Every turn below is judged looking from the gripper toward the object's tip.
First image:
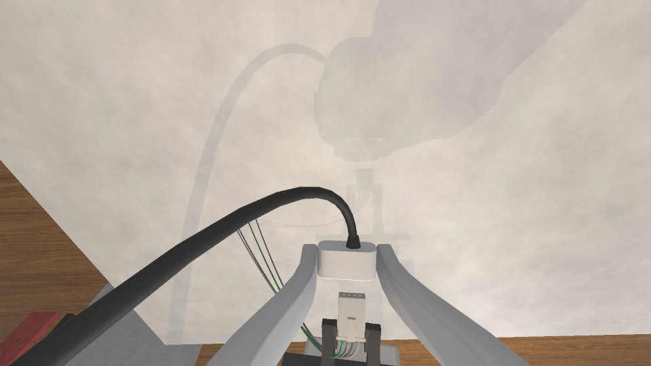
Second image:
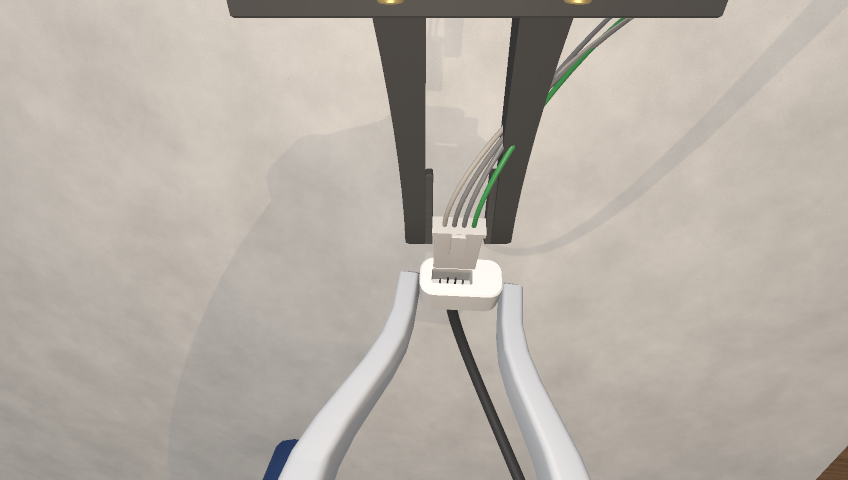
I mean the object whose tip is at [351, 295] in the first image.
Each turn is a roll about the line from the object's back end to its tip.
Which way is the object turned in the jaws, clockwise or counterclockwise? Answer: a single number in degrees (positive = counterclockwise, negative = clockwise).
-2.8
